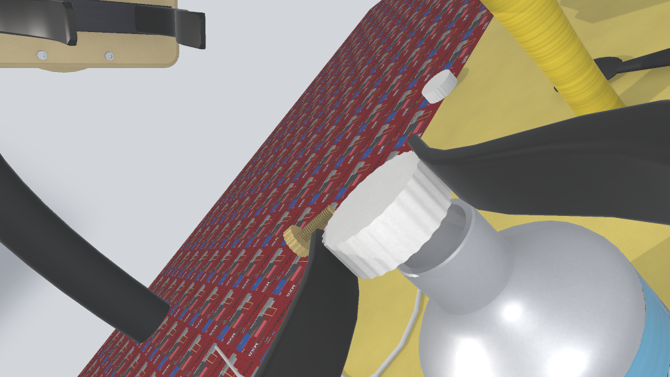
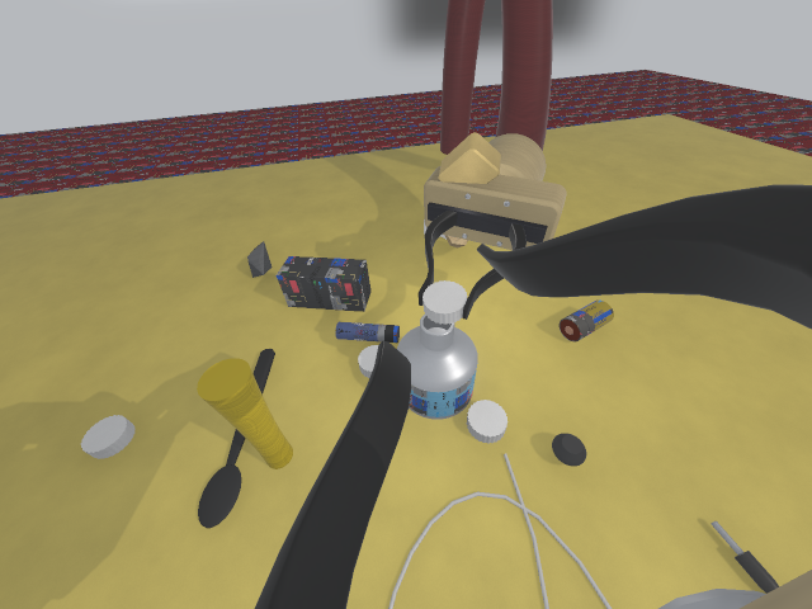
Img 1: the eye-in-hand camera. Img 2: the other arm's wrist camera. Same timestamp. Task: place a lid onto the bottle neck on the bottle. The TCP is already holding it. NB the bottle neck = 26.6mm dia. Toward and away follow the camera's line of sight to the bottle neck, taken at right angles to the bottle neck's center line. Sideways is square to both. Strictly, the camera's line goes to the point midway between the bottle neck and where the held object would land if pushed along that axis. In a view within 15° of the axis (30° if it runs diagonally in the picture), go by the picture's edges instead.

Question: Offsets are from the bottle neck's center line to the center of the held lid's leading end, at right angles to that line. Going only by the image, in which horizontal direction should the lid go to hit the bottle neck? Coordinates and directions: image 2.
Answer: Leftward
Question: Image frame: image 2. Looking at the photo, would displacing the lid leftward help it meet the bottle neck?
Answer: Yes
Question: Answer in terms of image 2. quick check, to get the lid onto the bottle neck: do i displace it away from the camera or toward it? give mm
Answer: toward the camera, 5.1 mm
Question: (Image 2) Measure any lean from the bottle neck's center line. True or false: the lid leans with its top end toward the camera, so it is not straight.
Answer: True
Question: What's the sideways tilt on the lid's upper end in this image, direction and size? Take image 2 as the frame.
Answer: Left, 3°
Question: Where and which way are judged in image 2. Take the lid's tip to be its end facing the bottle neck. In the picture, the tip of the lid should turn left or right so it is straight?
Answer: left
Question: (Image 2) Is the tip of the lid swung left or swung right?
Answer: It's swung right.
